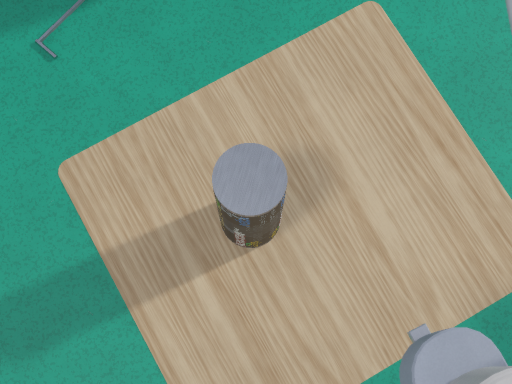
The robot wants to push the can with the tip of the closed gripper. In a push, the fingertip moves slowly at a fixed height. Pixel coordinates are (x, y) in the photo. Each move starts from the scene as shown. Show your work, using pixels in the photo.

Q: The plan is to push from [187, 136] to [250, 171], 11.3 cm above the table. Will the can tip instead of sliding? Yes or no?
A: Center of mass: [250, 200]
The push is 11.3 cm up, and the edge of the base is 2.6 cm past the center of mass.
Tipping takes table friction over about 0.2, and most tables have more.
Answer: Yes

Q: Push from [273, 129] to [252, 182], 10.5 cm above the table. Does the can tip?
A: Center of mass: [250, 200]
The push is 10.5 cm up, and the edge of the base is 2.6 cm past the center of mass.
Tipping takes table friction over about 0.2, and most tables have more.
Answer: Yes.
